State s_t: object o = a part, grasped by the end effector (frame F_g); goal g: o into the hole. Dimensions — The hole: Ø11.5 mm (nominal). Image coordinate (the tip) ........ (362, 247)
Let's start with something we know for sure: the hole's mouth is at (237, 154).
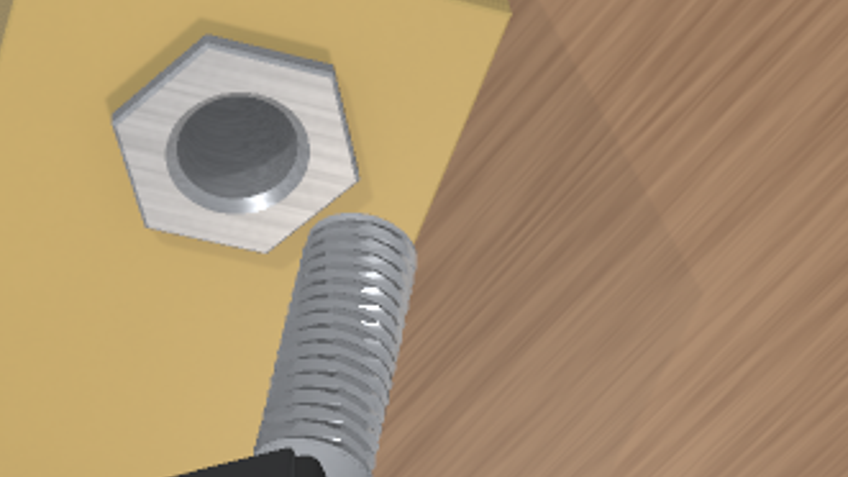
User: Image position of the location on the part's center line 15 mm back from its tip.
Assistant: (330, 386)
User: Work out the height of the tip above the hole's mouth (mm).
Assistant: 19.6
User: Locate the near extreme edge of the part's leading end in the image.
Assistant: (354, 210)
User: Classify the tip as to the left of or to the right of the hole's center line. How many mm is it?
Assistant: 10.0 mm right
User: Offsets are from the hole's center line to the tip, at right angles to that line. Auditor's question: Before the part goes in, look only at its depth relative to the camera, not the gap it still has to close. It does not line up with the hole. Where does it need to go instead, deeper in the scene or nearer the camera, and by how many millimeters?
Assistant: Deeper in the scene, 1.6 mm
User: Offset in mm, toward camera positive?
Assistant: 1.6 mm
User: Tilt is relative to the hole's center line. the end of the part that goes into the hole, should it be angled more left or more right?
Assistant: left
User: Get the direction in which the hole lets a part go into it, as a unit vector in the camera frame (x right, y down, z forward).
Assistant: [-0.09, -0.60, 0.79]
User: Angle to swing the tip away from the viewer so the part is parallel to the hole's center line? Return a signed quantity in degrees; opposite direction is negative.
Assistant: 13
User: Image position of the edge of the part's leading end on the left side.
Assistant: (307, 242)
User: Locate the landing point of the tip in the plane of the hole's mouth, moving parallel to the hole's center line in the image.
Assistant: (341, 126)
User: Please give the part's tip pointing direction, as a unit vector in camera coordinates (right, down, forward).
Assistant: [0.18, -0.77, 0.61]
